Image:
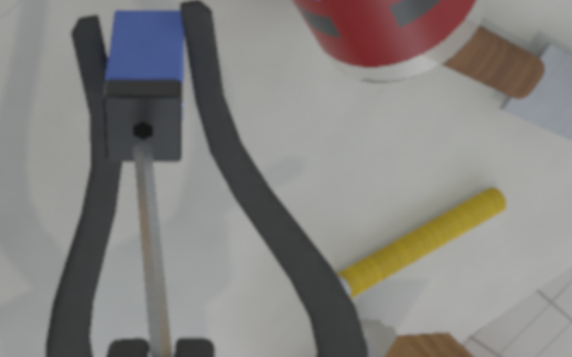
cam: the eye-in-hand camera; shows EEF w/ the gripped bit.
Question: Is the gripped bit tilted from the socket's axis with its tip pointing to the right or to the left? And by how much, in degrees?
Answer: Left, 6°

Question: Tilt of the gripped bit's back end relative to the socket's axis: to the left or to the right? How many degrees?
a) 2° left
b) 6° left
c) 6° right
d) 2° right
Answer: c

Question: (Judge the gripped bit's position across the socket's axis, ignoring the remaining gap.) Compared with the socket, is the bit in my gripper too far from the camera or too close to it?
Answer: It's too far from the camera.

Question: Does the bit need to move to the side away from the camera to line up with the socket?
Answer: No

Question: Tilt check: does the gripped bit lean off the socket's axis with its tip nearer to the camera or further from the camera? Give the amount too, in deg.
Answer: Nearer, 5°

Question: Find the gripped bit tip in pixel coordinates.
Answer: (142, 149)

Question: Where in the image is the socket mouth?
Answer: (143, 130)

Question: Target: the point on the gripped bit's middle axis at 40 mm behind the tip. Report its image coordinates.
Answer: (160, 345)

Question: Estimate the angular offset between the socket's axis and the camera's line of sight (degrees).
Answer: 35°

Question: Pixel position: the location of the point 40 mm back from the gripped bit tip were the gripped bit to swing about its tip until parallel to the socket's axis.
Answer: (130, 328)

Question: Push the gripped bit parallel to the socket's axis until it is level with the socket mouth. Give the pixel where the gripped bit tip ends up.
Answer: (143, 137)
